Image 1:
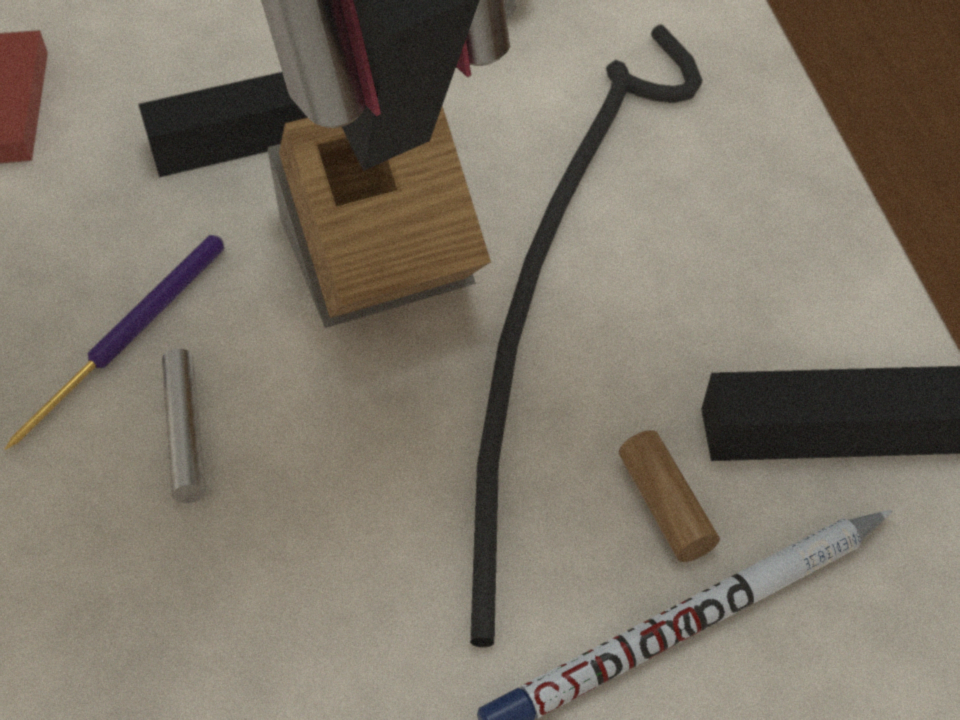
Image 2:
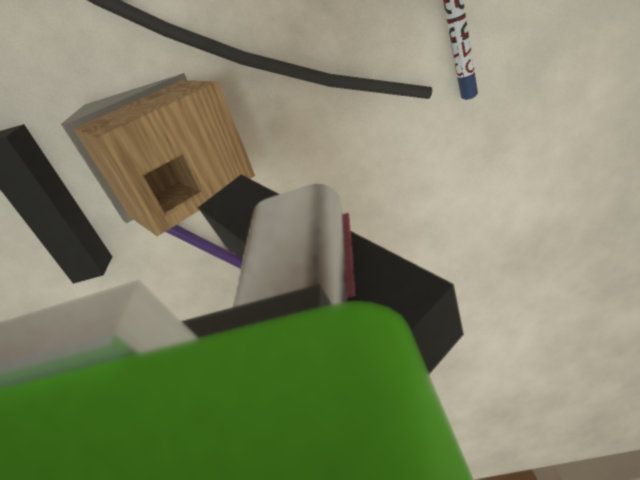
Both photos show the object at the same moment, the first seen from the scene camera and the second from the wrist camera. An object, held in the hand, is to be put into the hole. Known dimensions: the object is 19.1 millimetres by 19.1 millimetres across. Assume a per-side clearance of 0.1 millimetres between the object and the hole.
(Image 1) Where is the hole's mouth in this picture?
(357, 166)
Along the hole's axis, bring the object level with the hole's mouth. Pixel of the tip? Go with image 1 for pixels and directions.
(357, 166)
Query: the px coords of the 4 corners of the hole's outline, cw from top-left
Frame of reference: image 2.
(144, 175), (183, 154), (202, 192), (165, 213)
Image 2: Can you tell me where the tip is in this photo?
(232, 210)
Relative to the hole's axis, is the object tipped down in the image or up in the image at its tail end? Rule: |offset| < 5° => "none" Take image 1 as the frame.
none
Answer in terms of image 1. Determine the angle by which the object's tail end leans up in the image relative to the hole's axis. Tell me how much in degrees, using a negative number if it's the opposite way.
3
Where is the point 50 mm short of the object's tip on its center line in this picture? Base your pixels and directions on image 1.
(395, 49)
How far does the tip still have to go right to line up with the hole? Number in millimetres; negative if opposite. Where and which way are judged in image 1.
0.0
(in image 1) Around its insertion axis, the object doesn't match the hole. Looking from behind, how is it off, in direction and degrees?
Counter-clockwise by 9°
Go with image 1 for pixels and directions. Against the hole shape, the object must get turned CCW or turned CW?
CW
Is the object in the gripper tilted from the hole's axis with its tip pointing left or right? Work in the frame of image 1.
Right
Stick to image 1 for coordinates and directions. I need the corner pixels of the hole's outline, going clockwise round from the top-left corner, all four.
(317, 143), (378, 127), (397, 189), (336, 206)
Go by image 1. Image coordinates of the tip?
(380, 123)
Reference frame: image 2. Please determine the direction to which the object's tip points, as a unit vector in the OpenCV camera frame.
[-0.62, -0.36, 0.70]
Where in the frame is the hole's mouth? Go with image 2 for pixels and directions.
(174, 184)
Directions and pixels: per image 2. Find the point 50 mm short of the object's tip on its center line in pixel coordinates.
(318, 267)
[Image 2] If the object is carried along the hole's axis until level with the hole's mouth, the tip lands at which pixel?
(174, 184)
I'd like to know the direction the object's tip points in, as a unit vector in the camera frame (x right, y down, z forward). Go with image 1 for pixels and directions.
[-0.15, 0.12, 0.98]
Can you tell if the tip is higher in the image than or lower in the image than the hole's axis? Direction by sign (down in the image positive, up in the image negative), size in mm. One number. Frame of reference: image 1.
0.0
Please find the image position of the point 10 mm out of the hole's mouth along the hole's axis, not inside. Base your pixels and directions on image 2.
(184, 188)
